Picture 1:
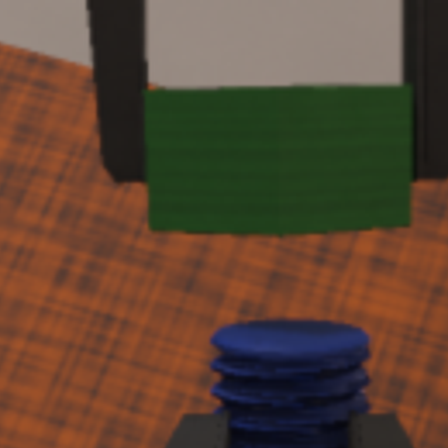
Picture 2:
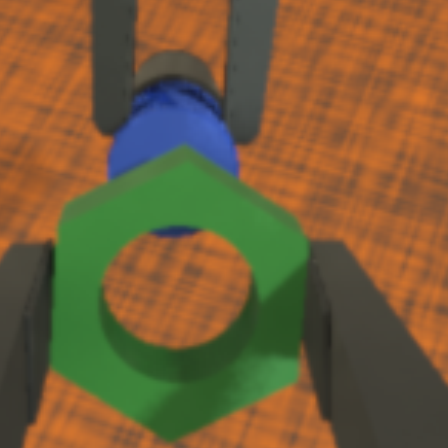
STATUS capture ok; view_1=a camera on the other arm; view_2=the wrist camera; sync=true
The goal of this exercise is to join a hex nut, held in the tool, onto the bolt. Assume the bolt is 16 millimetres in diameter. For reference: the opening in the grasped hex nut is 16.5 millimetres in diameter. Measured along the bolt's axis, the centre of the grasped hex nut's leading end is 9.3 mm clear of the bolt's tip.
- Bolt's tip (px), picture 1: [290, 332]
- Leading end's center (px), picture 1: [281, 222]
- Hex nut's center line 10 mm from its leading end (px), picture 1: [279, 123]
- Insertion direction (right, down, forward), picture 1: [0.00, 0.98, 0.22]
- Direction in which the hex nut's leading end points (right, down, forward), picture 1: [0.02, 0.98, 0.18]
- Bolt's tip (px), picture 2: [173, 173]
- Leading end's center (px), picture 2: [176, 275]
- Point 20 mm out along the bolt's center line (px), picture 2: [173, 196]
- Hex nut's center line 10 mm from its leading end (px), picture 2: [178, 296]
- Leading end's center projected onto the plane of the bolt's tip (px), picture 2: [176, 260]
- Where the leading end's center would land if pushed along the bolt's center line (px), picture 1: [281, 313]
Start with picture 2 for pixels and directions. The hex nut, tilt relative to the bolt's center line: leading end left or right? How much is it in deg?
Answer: Left, 1°
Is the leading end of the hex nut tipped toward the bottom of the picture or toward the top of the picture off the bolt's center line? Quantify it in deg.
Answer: Up, 2°
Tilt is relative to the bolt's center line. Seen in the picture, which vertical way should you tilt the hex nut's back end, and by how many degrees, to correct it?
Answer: Up, 2°
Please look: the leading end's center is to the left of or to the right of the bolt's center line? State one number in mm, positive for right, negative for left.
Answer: 0.3
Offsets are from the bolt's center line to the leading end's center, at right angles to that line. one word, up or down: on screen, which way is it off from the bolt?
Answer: down
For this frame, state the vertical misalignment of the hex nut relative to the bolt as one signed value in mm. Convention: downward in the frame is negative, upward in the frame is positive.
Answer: -10.3 mm
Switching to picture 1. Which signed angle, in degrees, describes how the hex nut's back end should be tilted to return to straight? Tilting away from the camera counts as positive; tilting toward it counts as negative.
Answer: -2°
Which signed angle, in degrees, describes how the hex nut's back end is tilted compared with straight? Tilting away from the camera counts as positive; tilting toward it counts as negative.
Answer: +2°
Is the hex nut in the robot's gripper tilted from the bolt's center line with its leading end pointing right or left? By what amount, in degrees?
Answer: Right, 1°
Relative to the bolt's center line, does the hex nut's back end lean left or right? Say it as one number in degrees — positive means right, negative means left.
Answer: -1
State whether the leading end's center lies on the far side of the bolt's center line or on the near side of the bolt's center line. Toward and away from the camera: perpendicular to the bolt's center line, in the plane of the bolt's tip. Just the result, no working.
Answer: Far side
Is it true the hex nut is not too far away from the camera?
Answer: No
